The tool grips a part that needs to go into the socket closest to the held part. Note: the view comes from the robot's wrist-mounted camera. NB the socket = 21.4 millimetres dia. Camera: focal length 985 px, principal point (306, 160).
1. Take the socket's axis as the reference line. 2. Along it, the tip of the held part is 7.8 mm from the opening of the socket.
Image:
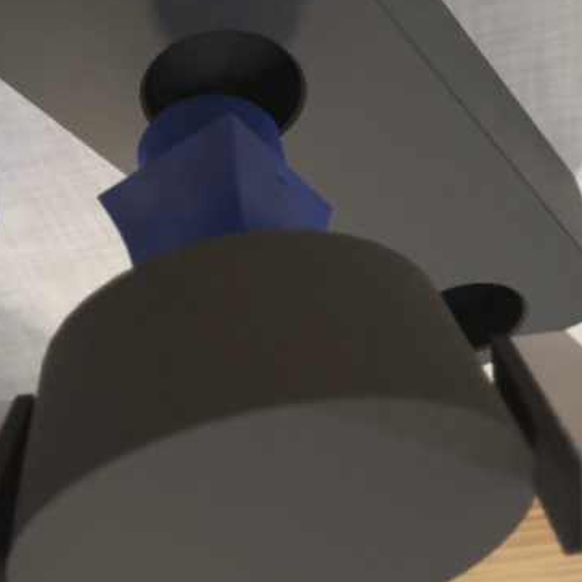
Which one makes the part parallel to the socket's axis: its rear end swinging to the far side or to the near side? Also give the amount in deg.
far side, 1°

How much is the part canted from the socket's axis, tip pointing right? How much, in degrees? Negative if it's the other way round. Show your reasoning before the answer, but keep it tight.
Tip at (208, 145)
50 mm back along its center line: (275, 502)
If it were straight, that would be at (228, 511)
The difference has a component of 47.0 px right
At about 10.44 px/mm, that's 47.0 / 10.44 = 4.5 mm
Its rear end leans asin(4.5 / 50) = 5° that way, so its tip points left
Final answer: -5

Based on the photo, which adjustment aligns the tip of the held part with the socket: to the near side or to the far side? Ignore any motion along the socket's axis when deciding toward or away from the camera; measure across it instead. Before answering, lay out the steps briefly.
Tip at (208, 145), socket at (224, 96)
Gap along the axis ≈ 7.8 mm
Pushed straight in, it lands at (206, 106)
Its miss has a component of 8.9 px to the far side
Scale that way ≈ 5.45 px/mm
Offset = 8.9 / 5.45 = 1.6 mm
Final answer: near side

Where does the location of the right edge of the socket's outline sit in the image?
(302, 91)

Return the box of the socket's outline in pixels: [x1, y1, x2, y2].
[144, 33, 302, 151]

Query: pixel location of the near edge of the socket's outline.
(220, 34)

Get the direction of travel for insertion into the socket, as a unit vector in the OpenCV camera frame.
[-0.11, -0.71, 0.69]

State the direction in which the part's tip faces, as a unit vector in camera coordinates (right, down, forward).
[-0.20, -0.70, 0.69]

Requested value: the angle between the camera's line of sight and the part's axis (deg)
44°

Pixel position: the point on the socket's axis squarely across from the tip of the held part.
(226, 135)
